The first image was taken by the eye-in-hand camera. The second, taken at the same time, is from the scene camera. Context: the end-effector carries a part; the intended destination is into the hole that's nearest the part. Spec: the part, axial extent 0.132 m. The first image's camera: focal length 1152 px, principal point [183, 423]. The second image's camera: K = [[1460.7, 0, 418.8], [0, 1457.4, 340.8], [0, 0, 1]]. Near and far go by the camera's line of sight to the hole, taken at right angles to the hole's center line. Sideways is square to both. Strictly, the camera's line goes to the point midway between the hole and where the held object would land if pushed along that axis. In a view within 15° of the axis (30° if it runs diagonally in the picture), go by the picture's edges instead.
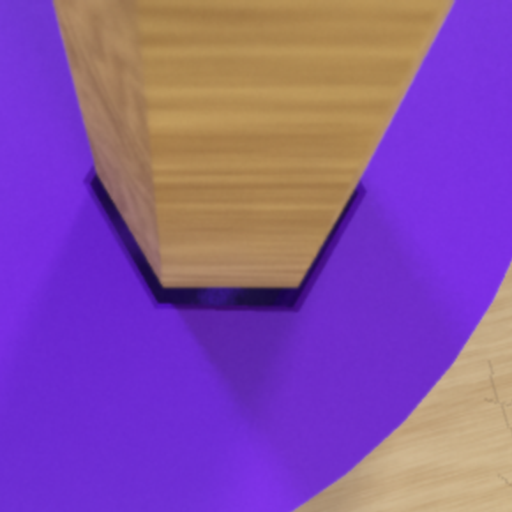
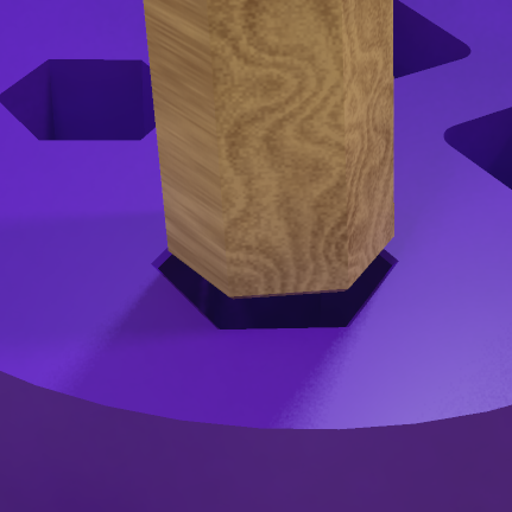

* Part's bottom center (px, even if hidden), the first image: [229, 174]
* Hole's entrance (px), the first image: [227, 186]
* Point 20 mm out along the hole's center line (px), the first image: [250, 147]
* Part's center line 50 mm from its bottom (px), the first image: [247, 44]
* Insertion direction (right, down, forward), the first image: [-0.13, 0.08, 0.99]
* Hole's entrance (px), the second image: [276, 262]
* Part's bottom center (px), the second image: [282, 249]
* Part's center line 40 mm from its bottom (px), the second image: [271, 41]
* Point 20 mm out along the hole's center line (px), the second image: [279, 169]
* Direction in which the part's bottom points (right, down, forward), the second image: [-0.01, 0.84, 0.54]
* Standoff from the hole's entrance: 3 mm
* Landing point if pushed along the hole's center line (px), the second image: [282, 260]
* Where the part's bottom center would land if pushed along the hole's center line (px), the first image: [227, 179]
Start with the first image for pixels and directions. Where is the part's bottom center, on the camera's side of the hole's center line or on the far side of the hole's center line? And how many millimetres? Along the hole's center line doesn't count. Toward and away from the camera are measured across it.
Far side, 1 mm
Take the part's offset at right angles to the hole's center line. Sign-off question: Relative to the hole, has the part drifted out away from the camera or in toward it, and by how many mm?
Out away from the camera, 1 mm
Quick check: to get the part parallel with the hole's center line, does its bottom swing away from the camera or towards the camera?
Towards
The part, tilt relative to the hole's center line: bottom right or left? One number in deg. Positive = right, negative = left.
6
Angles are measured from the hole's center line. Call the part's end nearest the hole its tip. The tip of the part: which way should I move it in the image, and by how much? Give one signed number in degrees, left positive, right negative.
6°
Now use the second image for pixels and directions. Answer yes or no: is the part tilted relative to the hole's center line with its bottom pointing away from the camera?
No
